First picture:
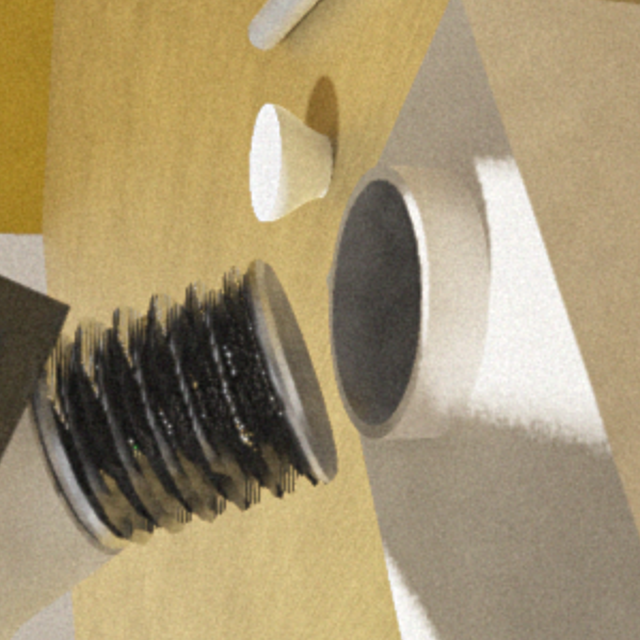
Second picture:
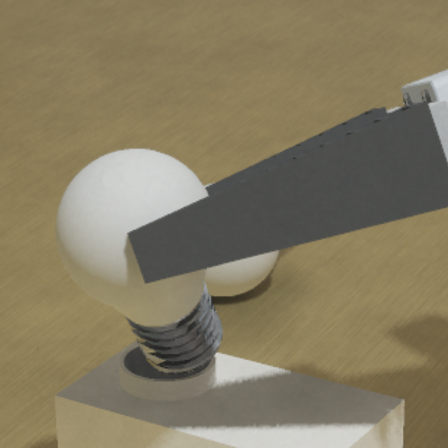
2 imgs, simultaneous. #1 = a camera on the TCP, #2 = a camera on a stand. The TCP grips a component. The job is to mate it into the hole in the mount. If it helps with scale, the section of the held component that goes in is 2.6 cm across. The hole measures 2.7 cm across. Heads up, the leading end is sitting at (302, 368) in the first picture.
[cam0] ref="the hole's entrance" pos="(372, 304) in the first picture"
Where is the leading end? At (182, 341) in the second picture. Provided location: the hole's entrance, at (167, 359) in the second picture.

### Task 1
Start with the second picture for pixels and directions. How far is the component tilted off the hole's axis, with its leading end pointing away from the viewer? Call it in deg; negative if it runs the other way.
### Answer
27

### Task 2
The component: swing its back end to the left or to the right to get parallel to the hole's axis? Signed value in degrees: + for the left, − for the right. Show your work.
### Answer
Leading end at (182, 341)
50 mm back along its center line: (139, 239)
If it were straight, that would be at (178, 186)
The difference has a component of 40.4 px to the left
At about 3.5 px/mm, that's 40.4 / 3.5 = 11.5 mm
Its back end leans asin(11.5 / 50) = 13° that way, so its leading end points to the right
=> -13

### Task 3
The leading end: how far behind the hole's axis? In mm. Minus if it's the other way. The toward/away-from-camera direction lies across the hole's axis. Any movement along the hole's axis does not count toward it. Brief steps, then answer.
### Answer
The second picture: leading end at (182, 341), hole at (167, 359)
The first picture: leading end at (302, 368), hole at (372, 304)
Let g be the gap along the axis, d the offset away from the second picture's camera, and s the offset to the right in the second picture
s ≈ 5.0 mm
In the second picture it looks 5.4 mm out along the axis: 0.9 g + 0.44 d = 5.4
In the first picture it looks 6.9 mm across the axis (down is positive): -0.94 d + 0.34 s = 6.9
Solving: g = 8.7 mm, d = -5.5 mm
=> -5.5

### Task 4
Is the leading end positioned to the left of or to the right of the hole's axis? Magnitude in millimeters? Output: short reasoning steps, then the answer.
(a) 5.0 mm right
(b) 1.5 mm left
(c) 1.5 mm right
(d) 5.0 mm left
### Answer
Leading end at (182, 341), hole at (167, 359)
Gap along the axis ≈ 8.8 mm
Pushed straight in, it lands at (183, 367)
Its miss has a component of 16.2 px to the right
Scale that way ≈ 3.26 px/mm
Offset = 16.2 / 3.26 = 5.0 mm
=> a

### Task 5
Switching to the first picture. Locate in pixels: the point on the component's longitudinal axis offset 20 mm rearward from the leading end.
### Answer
(130, 426)

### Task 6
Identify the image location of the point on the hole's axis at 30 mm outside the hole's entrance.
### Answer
(99, 299)

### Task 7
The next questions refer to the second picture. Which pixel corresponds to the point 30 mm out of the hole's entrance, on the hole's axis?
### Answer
(164, 270)

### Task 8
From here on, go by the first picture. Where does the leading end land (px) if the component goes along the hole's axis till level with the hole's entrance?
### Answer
(379, 368)

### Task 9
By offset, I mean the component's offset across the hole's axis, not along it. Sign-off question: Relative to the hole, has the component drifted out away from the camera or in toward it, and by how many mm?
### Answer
In toward the camera, 2.6 mm
